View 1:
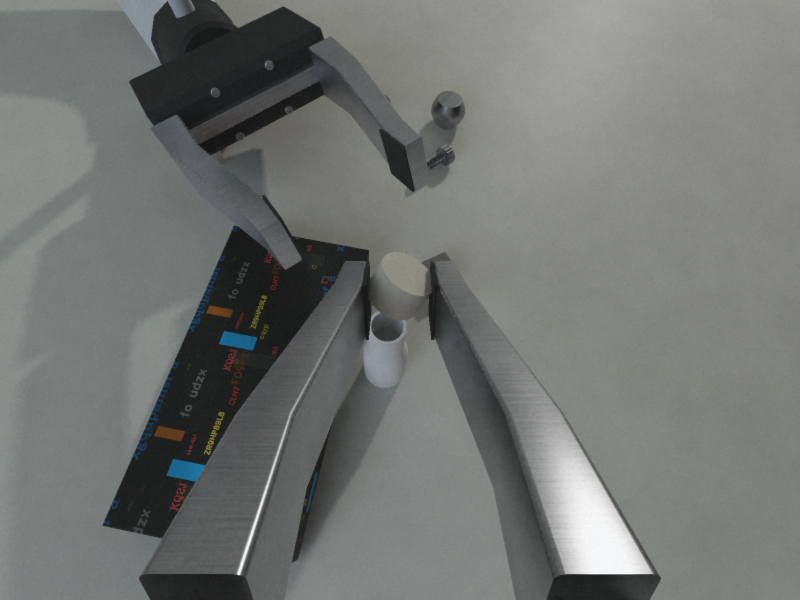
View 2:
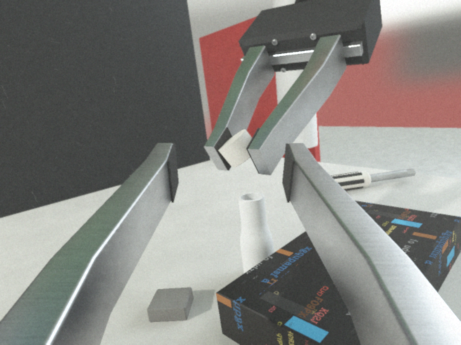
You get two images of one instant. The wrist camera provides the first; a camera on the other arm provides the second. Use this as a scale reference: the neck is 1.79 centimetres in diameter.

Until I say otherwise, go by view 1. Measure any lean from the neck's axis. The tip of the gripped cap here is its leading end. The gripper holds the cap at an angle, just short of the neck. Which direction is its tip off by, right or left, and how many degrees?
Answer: Left, 24 degrees
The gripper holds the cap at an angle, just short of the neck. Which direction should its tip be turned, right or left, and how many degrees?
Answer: Right, 24 degrees
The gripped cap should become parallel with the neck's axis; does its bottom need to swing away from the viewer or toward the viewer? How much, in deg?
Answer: away, 21°
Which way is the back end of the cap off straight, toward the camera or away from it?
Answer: Away from the camera, by 21°.
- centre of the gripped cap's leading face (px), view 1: (391, 298)
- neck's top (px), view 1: (387, 326)
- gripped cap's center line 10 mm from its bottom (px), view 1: (403, 281)
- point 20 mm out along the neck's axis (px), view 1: (388, 307)
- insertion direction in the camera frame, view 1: [-0.05, 0.45, 0.89]
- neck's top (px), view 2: (251, 196)
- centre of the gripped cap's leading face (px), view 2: (245, 156)
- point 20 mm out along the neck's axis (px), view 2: (247, 168)
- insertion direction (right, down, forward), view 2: [0.13, 0.96, 0.25]
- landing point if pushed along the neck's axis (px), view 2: (250, 196)
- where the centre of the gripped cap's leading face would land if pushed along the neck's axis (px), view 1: (389, 326)
